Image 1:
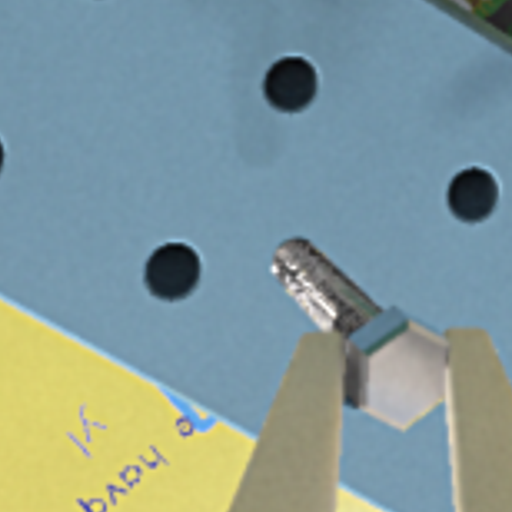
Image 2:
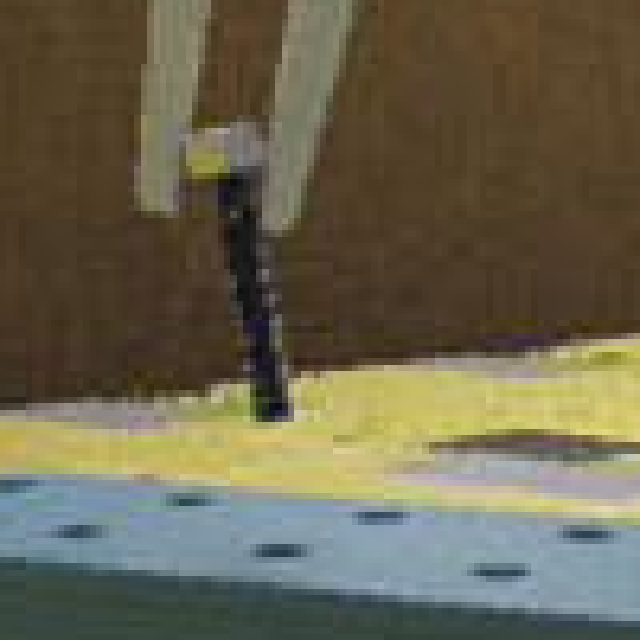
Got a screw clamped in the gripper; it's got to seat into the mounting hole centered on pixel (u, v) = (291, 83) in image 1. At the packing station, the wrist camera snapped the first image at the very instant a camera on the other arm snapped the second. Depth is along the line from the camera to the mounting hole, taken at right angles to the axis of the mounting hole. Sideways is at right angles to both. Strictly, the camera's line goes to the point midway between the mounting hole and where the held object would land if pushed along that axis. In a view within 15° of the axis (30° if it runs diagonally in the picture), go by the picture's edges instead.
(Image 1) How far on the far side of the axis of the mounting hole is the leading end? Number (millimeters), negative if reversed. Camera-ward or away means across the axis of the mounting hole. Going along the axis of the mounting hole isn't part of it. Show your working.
Image 1: leading end at (294, 260), mounting hole at (291, 83)
Image 2: leading end at (276, 420), mounting hole at (278, 550)
Let g be the gap along the axis, d the offset away from image 1's camera, and s the offset to the right in image 1
s ≈ -8.0 mm
In image 1 it looks 18.7 mm out along the axis: 0.24 g + 0.97 d + 0.08 s = 18.7
In image 2 it looks 16.6 mm out along the axis: 0.98 g + 0.17 d - 0.08 s = 16.6
Solving: g = 13.4 mm, d = 16.6 mm
Answer: 16.6
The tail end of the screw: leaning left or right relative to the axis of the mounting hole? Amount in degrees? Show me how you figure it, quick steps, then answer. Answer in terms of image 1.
Leading end at (294, 260)
30 mm back along its center line: (381, 350)
If it were straight, that would be at (328, 360)
The difference has a component of 53.4 px right
At about 10.08 px/mm, that's 53.4 / 10.08 = 5.3 mm
Its tail end leans asin(5.3 / 30) = 10° that way, so its leading end points left
Answer: 10° right
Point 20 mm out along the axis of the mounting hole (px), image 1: (311, 121)
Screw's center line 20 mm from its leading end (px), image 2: (246, 266)
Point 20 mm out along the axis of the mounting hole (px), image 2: (278, 387)
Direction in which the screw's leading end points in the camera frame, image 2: [0.18, 0.95, 0.24]
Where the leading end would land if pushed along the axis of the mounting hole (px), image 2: (276, 524)
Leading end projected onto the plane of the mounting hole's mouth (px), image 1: (282, 225)
